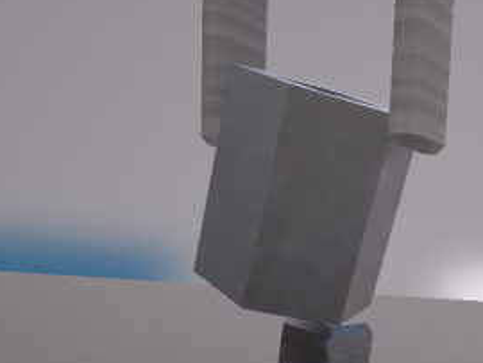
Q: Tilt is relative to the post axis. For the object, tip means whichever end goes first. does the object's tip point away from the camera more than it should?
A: yes
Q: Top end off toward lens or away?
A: toward
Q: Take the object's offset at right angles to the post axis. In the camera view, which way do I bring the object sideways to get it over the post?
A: To the right
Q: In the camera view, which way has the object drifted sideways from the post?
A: To the left
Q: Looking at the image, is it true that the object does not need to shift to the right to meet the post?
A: No
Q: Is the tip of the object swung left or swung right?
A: It's swung left.
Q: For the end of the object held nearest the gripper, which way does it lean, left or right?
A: right
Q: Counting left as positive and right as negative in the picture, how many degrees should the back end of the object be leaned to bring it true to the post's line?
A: 6.2°
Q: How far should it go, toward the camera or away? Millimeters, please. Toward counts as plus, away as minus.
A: -9 mm
